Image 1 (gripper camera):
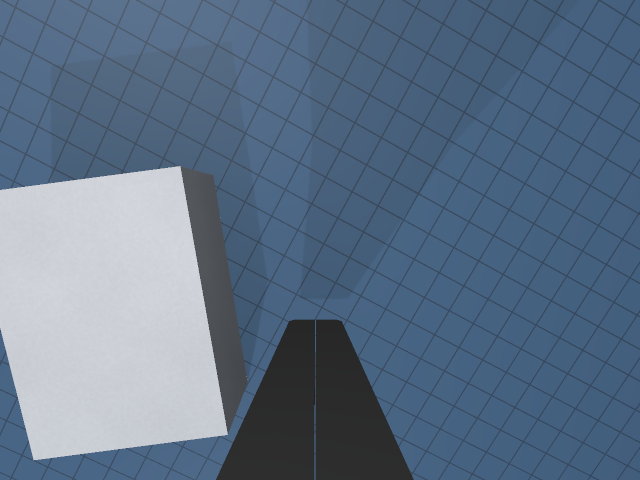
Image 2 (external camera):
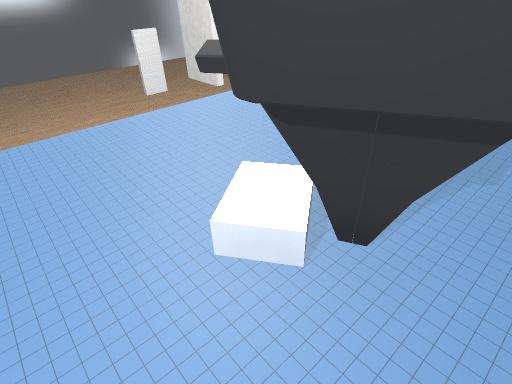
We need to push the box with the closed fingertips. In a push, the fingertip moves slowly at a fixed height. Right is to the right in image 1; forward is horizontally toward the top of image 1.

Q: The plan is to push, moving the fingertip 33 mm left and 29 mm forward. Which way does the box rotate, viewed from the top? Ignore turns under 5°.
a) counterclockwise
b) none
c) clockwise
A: a
